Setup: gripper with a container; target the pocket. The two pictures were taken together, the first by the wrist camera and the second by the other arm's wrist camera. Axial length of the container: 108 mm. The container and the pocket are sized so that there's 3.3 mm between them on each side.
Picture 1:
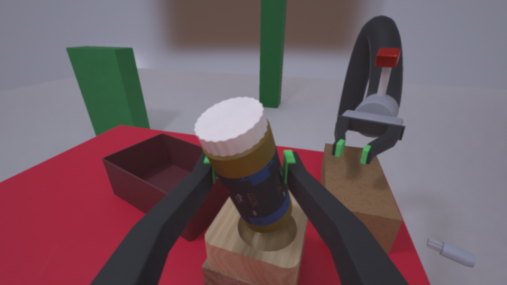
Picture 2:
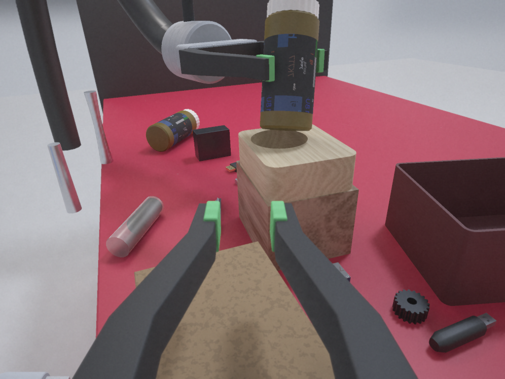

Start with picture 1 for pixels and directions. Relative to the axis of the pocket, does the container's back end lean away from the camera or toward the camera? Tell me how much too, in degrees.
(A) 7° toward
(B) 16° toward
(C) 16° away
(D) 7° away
B
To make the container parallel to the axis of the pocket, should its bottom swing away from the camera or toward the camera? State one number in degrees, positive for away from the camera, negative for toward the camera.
-16
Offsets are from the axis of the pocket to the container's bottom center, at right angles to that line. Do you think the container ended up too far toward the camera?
No
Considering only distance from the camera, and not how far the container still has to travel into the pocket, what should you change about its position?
Move it closer to the camera
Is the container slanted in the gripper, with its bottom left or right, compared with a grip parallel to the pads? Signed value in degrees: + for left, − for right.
-16
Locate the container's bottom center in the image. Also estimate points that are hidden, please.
(267, 209)
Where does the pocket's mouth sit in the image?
(267, 225)
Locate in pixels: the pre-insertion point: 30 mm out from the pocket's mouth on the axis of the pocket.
(268, 199)
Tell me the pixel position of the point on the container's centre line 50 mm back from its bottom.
(252, 175)
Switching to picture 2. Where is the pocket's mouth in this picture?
(279, 138)
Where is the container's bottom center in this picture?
(285, 129)
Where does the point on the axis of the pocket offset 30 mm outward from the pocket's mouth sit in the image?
(279, 106)
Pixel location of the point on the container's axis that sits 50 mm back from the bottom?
(288, 73)
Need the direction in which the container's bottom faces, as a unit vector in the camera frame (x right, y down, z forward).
[-0.05, 0.99, 0.13]
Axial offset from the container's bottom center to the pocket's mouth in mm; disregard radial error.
10.9 mm
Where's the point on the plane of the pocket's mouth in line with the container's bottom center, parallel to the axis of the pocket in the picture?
(285, 140)
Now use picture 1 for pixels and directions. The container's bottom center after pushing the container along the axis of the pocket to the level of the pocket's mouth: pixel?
(266, 217)
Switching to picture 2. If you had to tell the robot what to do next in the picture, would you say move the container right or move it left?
I'd say move it left.
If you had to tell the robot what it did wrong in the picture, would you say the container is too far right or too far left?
I'd say it's too far right.
